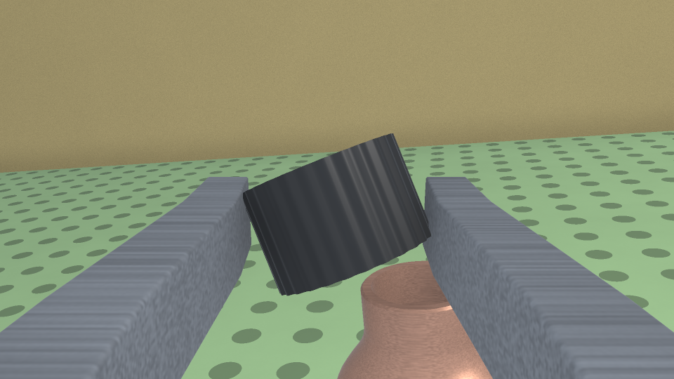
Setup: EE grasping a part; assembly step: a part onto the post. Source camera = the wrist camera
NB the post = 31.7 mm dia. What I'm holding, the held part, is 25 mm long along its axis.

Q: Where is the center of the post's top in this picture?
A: x=420, y=283

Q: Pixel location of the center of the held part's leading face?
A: x=356, y=261

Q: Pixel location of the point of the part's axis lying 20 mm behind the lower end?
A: x=324, y=182

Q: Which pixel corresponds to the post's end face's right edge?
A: x=479, y=279

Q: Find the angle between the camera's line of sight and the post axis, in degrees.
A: 66°

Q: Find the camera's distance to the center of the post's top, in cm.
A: 15.9 cm

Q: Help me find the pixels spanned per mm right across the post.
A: 3.9

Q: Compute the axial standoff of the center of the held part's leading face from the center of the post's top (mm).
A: 13 mm

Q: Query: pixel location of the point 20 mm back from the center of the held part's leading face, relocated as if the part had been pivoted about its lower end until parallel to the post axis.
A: x=348, y=179

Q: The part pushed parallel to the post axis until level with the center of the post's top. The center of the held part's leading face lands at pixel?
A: x=360, y=312

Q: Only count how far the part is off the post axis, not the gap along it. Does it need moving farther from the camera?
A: Yes.

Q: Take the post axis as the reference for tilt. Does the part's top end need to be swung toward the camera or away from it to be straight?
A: The top end needs to be swung toward the camera.

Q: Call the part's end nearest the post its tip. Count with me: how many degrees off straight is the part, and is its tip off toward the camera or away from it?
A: 13 degrees, toward the camera.

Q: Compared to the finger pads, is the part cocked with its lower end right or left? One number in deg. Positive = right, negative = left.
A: 22

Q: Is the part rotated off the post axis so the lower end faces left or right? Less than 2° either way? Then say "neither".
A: right
